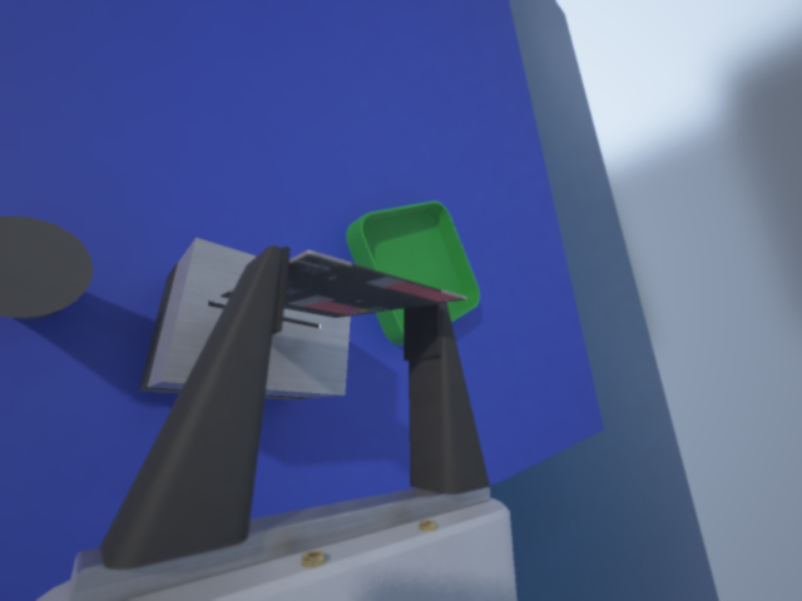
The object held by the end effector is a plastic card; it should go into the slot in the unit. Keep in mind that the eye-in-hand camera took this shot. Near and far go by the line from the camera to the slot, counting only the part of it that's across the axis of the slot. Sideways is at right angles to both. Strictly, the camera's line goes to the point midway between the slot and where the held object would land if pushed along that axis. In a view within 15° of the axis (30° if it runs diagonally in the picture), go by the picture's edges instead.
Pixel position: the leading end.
[284, 307]

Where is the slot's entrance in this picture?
[269, 316]

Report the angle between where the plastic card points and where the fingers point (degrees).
83°

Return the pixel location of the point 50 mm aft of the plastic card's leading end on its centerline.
[336, 294]

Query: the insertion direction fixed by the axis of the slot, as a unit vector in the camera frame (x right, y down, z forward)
[-0.66, 0.23, 0.71]

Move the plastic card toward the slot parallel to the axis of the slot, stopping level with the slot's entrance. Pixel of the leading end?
[270, 314]

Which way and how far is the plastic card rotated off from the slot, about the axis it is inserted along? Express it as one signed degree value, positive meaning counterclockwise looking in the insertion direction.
+2°

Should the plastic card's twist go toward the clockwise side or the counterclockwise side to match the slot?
clockwise

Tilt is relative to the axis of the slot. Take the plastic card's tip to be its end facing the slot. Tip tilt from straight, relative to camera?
7° away from the camera.

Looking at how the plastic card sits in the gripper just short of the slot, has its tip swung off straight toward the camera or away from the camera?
Its tip has swung 7° away from the camera.

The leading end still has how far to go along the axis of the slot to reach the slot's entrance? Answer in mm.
15.9 mm

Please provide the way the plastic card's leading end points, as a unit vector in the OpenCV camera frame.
[-0.63, 0.11, 0.77]

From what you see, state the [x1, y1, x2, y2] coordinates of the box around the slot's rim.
[208, 301, 319, 328]

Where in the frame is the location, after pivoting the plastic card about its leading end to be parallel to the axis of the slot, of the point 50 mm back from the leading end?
[343, 277]

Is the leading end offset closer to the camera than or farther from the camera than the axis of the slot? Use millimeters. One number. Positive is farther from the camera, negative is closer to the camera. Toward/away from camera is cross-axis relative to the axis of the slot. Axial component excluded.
0.4
